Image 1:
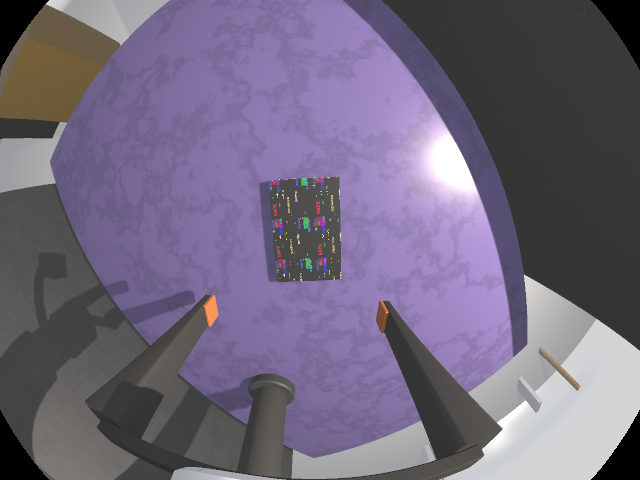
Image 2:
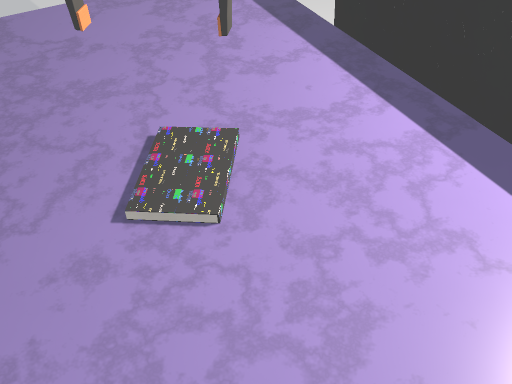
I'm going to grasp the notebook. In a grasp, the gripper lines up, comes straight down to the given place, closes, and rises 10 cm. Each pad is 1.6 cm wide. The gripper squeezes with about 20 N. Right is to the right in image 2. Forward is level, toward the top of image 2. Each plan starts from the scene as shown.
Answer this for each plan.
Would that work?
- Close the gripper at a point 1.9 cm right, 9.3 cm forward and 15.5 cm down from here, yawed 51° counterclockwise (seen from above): No
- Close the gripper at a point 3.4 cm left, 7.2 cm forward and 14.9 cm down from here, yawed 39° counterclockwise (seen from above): No
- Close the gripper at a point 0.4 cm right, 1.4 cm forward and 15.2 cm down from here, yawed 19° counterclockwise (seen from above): Yes
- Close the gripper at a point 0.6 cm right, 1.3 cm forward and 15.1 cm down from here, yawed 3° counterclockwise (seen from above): Yes
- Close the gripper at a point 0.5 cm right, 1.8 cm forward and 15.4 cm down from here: Yes
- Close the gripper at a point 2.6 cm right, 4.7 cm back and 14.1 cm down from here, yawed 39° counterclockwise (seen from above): No
